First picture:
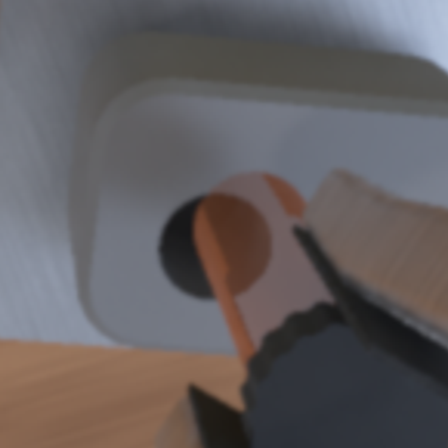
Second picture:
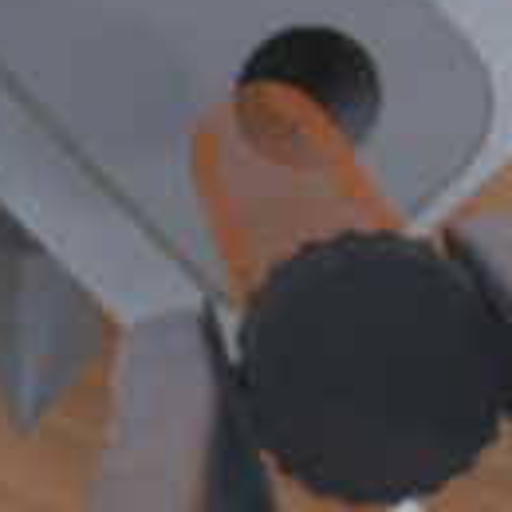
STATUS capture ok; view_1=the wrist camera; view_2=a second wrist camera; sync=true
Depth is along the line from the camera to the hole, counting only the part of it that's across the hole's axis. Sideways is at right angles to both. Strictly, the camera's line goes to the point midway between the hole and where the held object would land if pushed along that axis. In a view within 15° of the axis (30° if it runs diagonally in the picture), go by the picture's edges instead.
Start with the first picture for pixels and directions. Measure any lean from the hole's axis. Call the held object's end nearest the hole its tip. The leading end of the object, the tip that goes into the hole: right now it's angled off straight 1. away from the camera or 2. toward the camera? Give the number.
1

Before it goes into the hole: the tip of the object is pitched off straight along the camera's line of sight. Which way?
Away from the lens

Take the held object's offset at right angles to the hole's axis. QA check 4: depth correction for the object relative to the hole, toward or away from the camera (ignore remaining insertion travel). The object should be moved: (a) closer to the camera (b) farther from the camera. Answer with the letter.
b

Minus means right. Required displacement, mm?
6 mm

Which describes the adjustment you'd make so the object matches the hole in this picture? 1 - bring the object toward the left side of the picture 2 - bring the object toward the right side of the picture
1

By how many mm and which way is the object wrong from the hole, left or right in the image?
6 mm right
